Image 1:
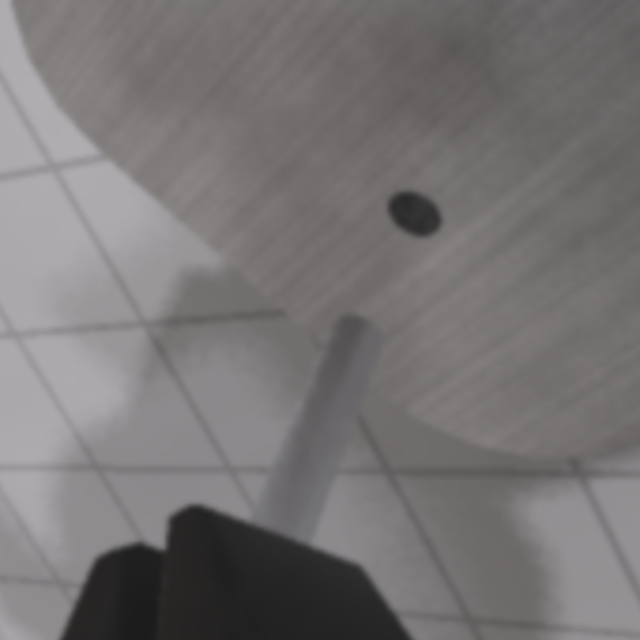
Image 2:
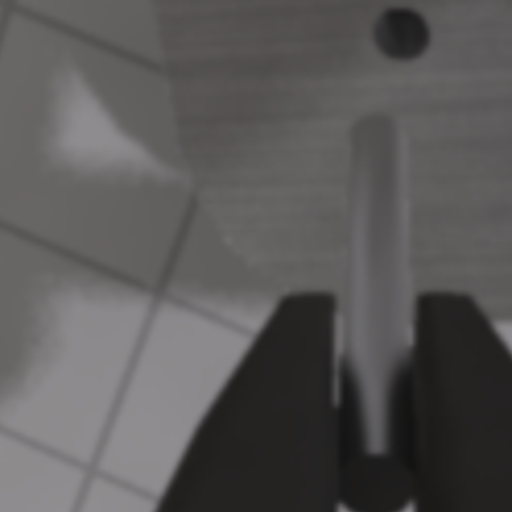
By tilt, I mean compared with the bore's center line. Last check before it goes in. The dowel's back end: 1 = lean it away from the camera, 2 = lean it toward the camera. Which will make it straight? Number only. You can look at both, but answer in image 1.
1
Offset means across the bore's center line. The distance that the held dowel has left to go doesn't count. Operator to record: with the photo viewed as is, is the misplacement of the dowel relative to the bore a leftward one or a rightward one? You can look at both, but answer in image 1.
Rightward
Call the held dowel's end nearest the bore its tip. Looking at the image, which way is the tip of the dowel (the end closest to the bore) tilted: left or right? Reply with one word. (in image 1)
left
